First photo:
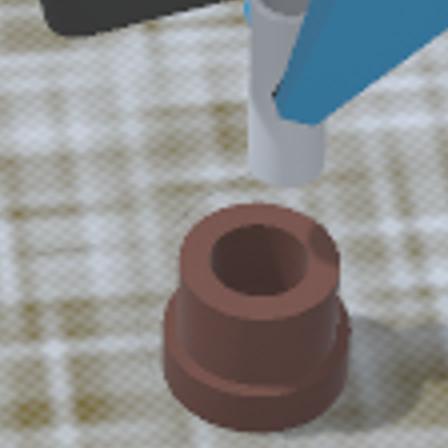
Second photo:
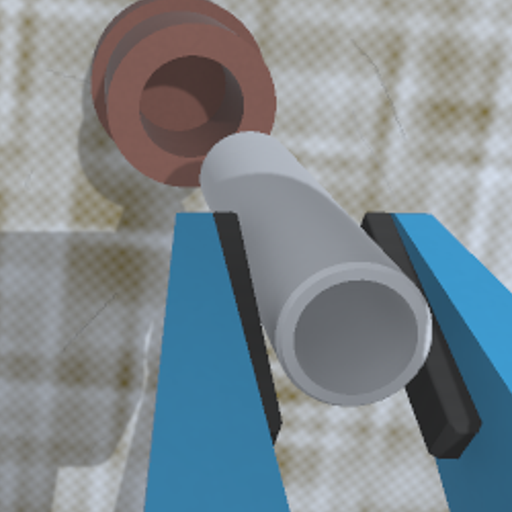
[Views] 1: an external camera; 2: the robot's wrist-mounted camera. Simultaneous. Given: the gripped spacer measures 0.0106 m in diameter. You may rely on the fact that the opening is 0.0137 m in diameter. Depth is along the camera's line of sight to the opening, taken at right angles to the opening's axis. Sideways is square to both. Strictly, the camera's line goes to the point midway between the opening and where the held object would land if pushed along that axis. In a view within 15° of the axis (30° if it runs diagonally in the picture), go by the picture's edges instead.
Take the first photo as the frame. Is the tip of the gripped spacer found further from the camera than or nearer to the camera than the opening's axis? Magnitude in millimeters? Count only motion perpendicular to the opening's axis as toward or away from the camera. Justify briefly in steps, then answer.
The first photo: tip at [286, 160], opening at [259, 260]
The second photo: tip at [247, 177], opening at [191, 107]
Let g be the gap along the axis, d the offset away from the first photo's camera, and s the offset to the right in the first photo
s ≈ 3.0 mm
In the first photo it looks 13.7 mm out along the axis: 0.7 g + 0.72 d = 13.7
In the second photo it looks 1.5 mm across the axis (right is positive): 0.71 d - 0.71 s = 1.5
Solving: g = 14.3 mm, d = 5.1 mm
So: 5.1 mm further

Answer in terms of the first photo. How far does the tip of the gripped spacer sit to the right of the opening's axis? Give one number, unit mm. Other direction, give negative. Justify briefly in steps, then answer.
Tip at [286, 160], opening at [259, 260]
Gap along the axis ≈ 14.4 mm
Pushed straight in, it lands at [282, 234]
Its miss has a component of 21.7 px to the right
Scale that way ≈ 7.28 px/mm
Offset = 21.7 / 7.28 = 3.0 mm
So: 3.0

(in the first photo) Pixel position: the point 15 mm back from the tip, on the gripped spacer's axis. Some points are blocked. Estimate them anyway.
[288, 79]

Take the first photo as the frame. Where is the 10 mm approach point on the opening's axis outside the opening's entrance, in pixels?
[261, 208]

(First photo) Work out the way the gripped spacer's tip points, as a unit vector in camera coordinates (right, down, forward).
[0.01, 0.78, 0.63]

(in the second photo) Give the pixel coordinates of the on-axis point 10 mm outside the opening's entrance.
[204, 129]

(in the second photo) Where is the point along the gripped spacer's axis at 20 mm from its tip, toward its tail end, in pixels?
[305, 263]

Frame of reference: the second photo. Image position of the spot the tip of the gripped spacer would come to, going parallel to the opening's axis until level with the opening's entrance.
[222, 138]

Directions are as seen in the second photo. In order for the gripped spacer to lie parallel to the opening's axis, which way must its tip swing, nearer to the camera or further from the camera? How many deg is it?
0 degrees

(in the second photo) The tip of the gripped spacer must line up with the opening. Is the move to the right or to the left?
left
